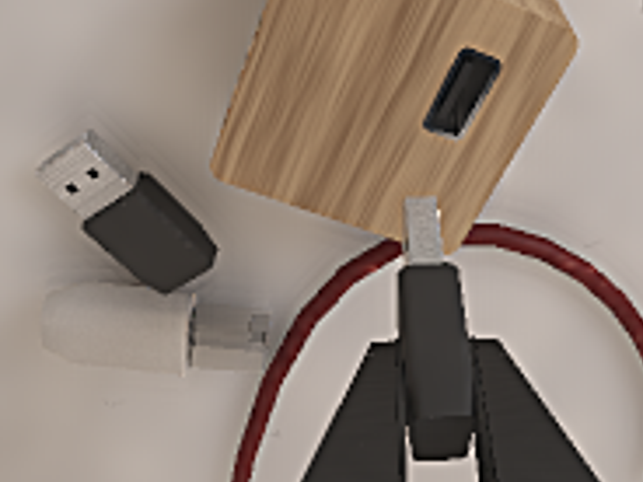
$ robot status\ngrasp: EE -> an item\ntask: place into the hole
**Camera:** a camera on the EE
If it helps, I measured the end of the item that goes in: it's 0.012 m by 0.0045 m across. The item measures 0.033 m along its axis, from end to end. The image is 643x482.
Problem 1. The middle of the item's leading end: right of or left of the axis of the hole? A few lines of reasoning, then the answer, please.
Tip at [418, 222], hole at [461, 95]
Gap along the axis ≈ 10.4 mm
Pushed straight in, it lands at [415, 183]
Its miss has a component of 57.3 px left
Scale that way ≈ 6.69 px/mm
Offset = 57.3 / 6.69 = 8.6 mm
Final answer: left
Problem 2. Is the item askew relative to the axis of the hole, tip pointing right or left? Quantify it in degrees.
0°
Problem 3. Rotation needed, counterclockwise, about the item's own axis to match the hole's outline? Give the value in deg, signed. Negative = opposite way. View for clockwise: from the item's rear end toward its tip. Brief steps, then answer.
Across its tip, its midline runs from [402, 223] to [434, 221]
Matched to the hole, that would run from [404, 219] to [432, 225]
So it's rolled about 24° counterclockwise
Final answer: -24
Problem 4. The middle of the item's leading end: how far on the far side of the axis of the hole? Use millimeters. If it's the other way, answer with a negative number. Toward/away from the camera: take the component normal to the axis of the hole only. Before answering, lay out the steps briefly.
Tip at [418, 222], hole at [461, 95]
Gap along the axis ≈ 10.4 mm
Pushed straight in, it lands at [415, 183]
Its miss has a component of 80.4 px away from the camera
Scale that way ≈ 5.8 px/mm
Offset = 80.4 / 5.8 = 13.9 mm
Final answer: 13.9
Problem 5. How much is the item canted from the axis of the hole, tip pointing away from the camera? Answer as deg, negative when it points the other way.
-17
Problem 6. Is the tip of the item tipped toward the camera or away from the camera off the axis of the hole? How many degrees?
17° toward
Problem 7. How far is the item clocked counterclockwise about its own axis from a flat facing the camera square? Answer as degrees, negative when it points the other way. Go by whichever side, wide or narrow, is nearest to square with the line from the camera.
-5
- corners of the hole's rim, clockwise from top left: [465, 51], [497, 65], [458, 136], [427, 125]
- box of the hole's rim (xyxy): [427, 51, 497, 136]
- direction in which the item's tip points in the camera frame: [-0.07, -0.76, 0.64]
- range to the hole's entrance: 11.7 cm
